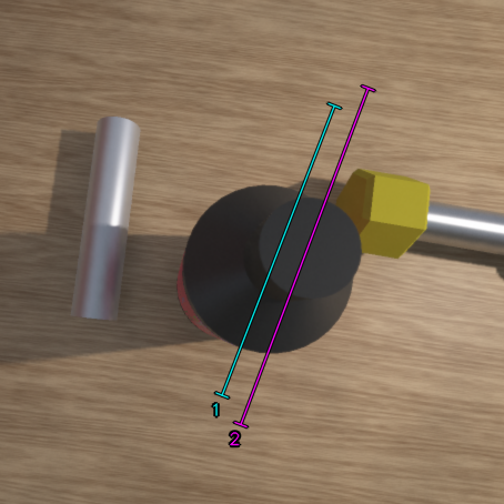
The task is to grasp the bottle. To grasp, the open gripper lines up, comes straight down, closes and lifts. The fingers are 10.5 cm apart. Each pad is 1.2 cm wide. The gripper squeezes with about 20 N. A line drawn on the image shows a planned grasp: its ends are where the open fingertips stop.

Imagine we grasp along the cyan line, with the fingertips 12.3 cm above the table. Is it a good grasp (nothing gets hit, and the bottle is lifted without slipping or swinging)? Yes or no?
Yes
